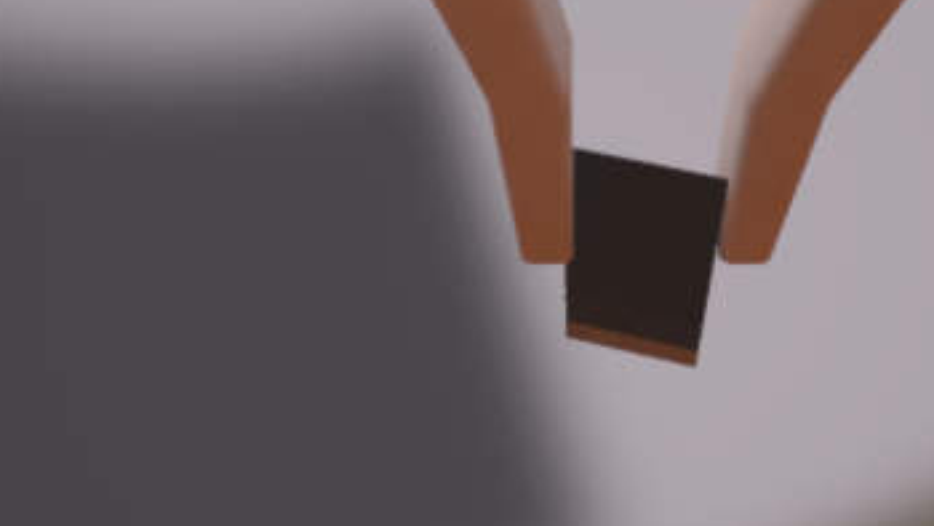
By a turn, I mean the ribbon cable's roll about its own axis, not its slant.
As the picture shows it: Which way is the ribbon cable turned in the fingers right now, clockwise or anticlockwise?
clockwise
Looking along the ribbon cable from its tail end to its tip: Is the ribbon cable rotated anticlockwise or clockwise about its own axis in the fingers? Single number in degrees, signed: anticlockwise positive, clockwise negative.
-15
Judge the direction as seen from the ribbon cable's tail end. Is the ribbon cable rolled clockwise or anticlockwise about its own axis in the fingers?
clockwise
